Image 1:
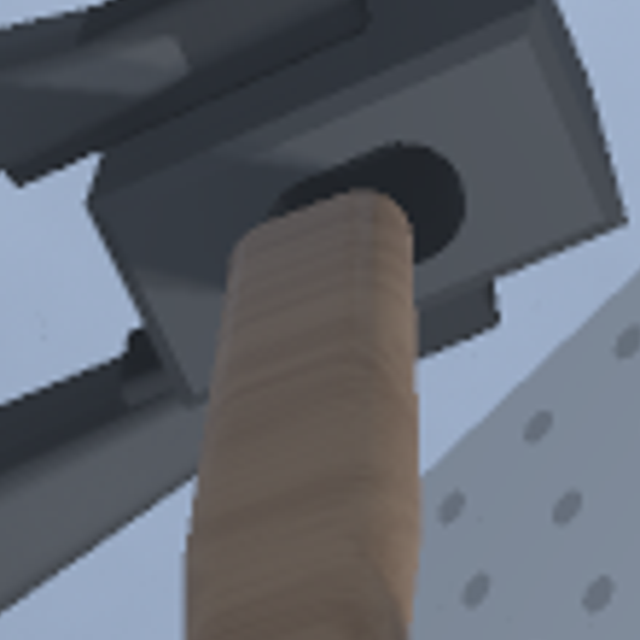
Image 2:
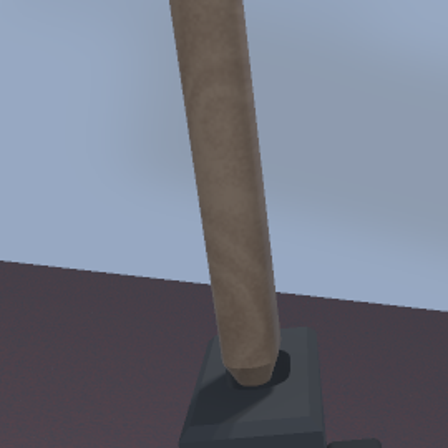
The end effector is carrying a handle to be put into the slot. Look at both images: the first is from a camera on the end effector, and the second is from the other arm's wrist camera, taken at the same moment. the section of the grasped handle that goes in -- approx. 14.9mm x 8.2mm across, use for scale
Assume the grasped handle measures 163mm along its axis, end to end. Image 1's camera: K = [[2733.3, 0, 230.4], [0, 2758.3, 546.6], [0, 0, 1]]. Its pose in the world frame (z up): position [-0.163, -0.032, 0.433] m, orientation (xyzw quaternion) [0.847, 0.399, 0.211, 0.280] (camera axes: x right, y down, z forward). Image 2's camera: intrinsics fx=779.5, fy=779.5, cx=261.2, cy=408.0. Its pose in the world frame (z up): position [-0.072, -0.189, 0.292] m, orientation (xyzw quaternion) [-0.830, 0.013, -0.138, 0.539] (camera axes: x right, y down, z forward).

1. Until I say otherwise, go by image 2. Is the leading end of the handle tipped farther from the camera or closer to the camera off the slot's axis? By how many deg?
0°
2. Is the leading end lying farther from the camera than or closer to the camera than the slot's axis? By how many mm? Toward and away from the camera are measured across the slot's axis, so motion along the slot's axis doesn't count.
3.7 mm closer
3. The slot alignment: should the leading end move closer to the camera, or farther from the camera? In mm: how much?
3.7 mm farther
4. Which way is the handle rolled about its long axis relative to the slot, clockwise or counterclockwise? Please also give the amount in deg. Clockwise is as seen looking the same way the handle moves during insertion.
3° clockwise
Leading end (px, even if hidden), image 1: [321, 239]
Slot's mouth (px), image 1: [364, 220]
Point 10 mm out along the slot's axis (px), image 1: [363, 260]
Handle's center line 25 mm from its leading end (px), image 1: [314, 347]
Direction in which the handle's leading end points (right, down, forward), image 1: [0.05, -0.41, 0.91]
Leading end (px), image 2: [255, 374]
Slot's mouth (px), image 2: [257, 368]
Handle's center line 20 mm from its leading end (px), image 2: [238, 243]
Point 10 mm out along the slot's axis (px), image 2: [250, 307]
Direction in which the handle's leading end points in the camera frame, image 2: [0.12, 0.90, 0.42]
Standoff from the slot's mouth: 0.5 mm
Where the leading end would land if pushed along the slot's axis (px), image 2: [256, 377]
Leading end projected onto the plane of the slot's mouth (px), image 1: [321, 237]
